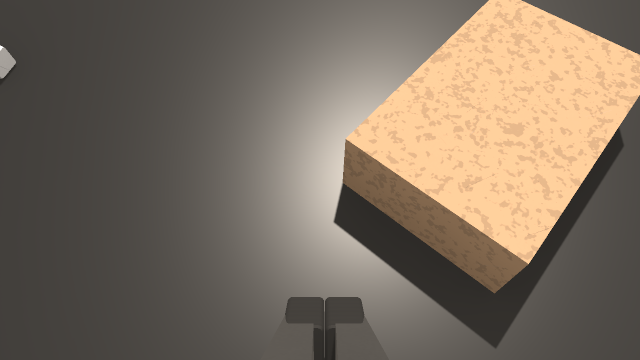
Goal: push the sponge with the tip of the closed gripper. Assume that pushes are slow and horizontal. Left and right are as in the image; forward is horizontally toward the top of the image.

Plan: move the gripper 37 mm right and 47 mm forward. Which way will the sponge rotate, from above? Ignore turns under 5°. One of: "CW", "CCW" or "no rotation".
no rotation
